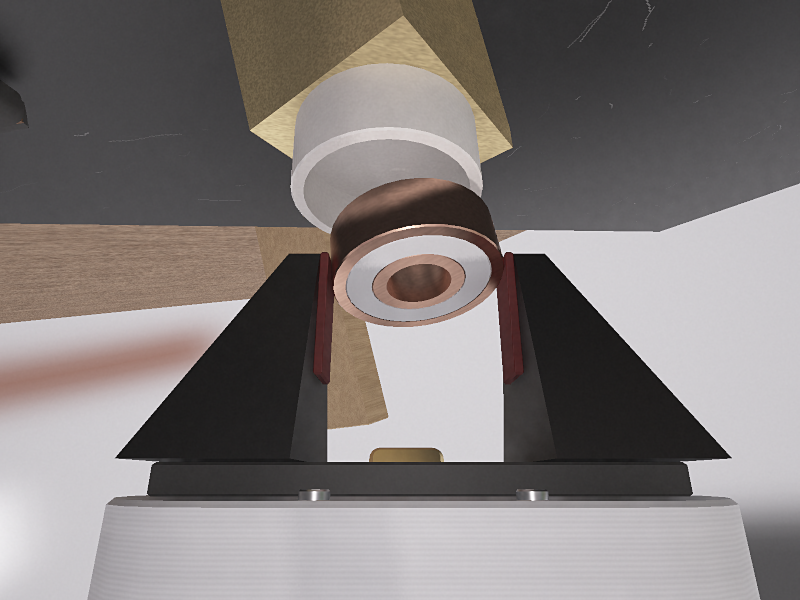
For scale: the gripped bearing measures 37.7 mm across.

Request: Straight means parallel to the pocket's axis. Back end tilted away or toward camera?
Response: toward

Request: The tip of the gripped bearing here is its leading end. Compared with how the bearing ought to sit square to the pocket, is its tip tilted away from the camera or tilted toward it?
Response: Away from the camera

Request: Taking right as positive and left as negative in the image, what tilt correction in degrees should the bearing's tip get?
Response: 5°

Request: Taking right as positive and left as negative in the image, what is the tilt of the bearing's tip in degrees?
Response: -5°

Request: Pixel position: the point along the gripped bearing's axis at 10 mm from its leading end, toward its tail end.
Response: (417, 273)

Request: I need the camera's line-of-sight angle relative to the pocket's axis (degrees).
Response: 54°

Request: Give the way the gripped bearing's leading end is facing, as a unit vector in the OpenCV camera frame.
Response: [-0.11, -0.83, 0.54]

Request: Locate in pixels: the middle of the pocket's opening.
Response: (387, 197)

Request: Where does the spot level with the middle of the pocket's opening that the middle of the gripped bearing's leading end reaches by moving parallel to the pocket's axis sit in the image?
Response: (410, 210)

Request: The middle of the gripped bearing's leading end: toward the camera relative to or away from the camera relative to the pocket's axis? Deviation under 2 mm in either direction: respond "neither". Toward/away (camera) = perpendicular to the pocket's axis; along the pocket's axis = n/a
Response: away

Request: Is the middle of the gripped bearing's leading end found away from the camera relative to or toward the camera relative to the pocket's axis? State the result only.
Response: away

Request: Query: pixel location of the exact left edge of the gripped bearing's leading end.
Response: (330, 247)

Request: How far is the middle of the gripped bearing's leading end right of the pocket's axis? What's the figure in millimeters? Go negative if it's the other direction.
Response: +5.2

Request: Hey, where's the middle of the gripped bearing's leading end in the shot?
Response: (411, 239)
